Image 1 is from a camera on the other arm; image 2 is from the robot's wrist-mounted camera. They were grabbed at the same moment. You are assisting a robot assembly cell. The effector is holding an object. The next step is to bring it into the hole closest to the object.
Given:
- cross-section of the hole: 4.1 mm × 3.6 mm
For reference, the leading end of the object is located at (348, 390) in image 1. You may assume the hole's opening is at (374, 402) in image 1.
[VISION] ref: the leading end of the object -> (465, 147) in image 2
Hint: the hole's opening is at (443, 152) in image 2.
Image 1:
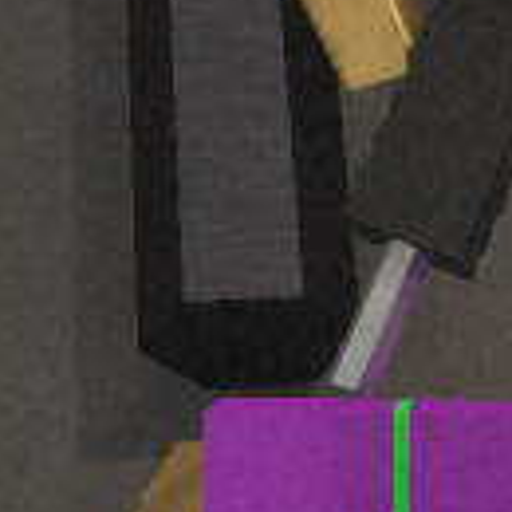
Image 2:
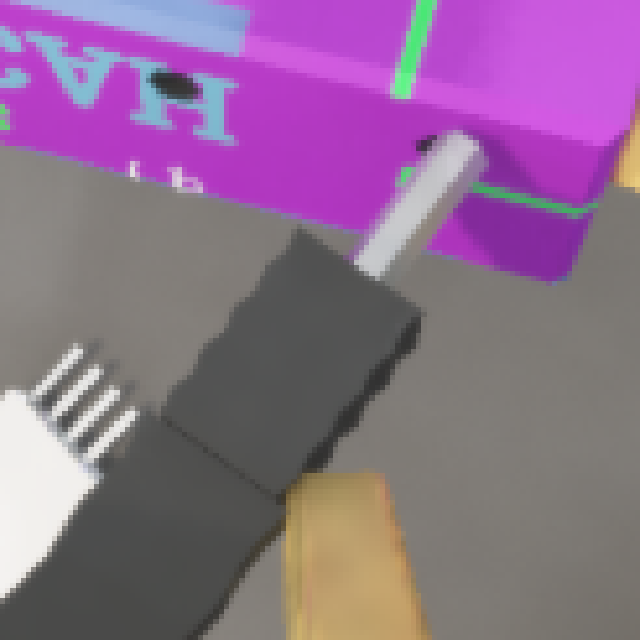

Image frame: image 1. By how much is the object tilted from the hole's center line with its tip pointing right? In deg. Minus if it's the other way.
-22
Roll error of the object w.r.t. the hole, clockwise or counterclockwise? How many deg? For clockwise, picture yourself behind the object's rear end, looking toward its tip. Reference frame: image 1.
Hard to tell from this view: somewhere between 32 degrees clockwise and 5 degrees counterclockwise. A closer look or another angle would help.
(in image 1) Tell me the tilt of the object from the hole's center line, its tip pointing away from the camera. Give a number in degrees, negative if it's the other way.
-1
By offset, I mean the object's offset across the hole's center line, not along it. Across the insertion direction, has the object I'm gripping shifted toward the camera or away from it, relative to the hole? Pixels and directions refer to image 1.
It has shifted toward the camera.
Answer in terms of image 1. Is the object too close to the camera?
Yes.
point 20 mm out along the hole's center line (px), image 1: (377, 149)
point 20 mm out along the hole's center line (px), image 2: (368, 416)
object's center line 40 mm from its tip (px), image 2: (97, 628)
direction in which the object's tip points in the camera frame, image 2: [0.60, -0.78, 0.15]
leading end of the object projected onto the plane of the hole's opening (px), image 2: (468, 137)
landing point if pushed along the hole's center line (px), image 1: (348, 400)
